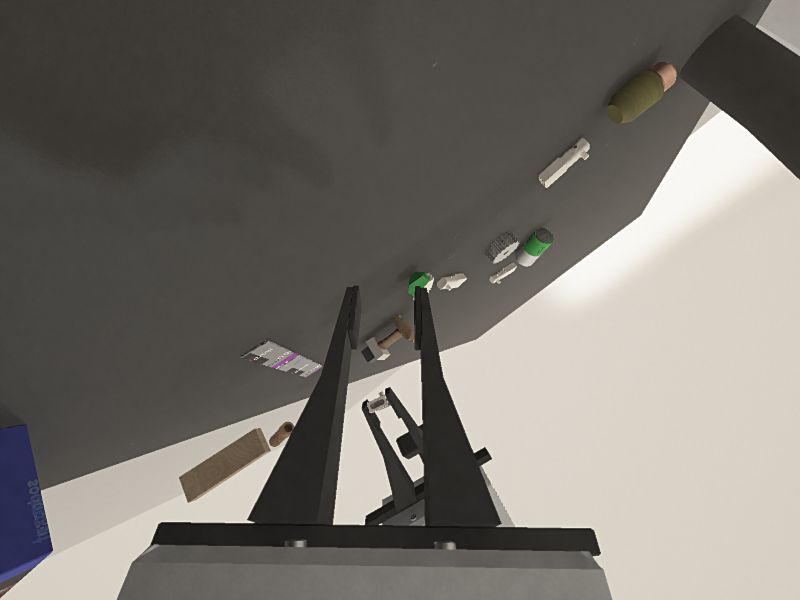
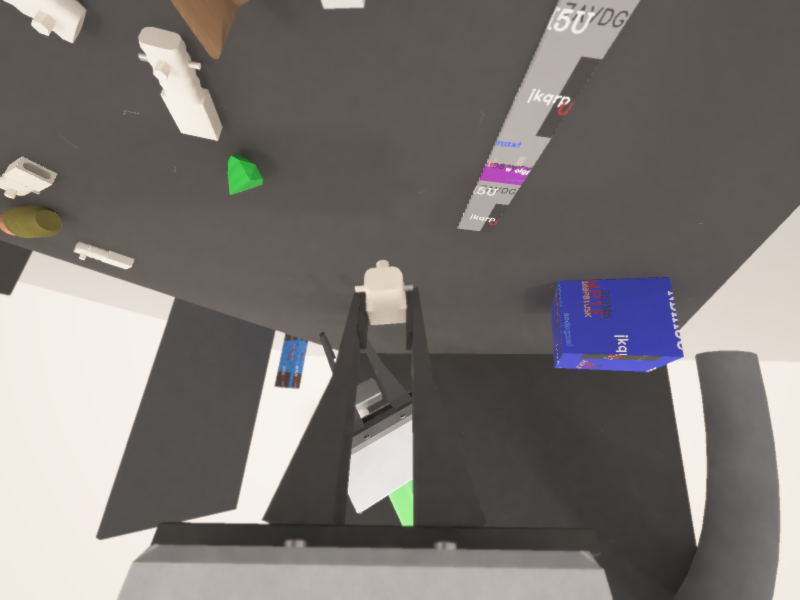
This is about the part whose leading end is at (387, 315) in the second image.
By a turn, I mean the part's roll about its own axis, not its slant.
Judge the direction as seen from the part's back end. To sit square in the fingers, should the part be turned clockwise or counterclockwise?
clockwise

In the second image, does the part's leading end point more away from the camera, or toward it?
away

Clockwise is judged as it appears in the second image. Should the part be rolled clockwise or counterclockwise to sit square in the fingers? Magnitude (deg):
clockwise, 5°
